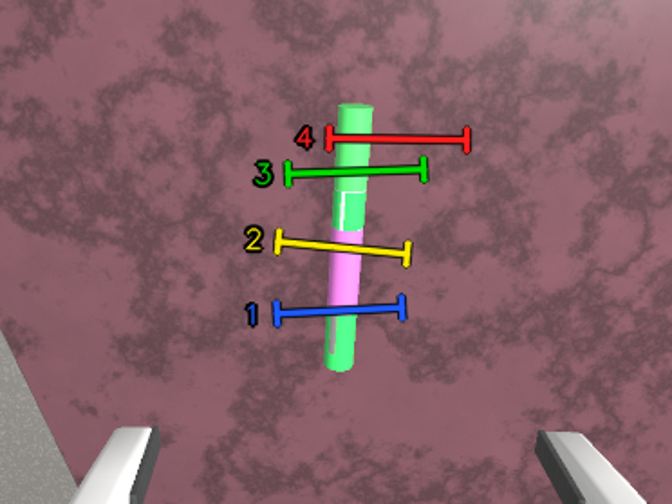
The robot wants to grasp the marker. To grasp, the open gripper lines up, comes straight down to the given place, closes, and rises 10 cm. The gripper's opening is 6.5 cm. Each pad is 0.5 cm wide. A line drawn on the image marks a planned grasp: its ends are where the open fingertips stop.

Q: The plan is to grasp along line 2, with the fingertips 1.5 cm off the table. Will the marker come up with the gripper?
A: No
